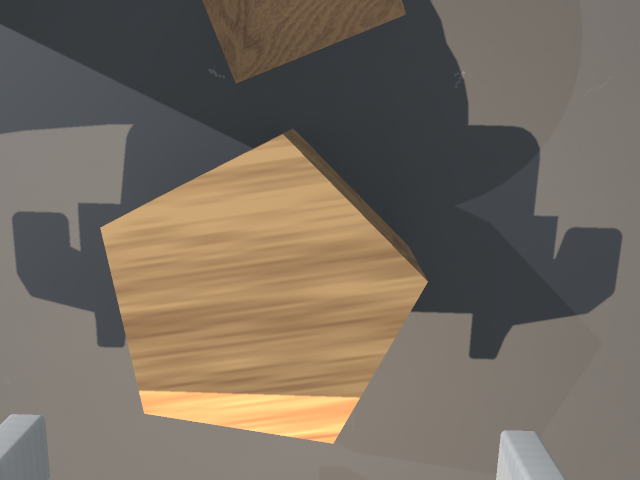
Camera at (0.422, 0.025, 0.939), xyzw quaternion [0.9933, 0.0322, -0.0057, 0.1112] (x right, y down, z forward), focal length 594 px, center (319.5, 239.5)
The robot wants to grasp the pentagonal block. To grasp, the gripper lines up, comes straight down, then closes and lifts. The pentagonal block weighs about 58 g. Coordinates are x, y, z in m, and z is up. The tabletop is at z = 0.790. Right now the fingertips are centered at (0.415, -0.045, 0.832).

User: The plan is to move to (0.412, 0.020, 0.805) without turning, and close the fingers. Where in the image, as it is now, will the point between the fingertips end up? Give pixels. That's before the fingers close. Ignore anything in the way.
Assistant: (283, 125)

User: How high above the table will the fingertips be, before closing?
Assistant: 0.015 m

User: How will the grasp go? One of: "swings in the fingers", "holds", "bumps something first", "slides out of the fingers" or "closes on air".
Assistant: slides out of the fingers

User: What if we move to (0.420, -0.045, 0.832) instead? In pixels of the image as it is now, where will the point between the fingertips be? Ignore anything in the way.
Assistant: (299, 456)
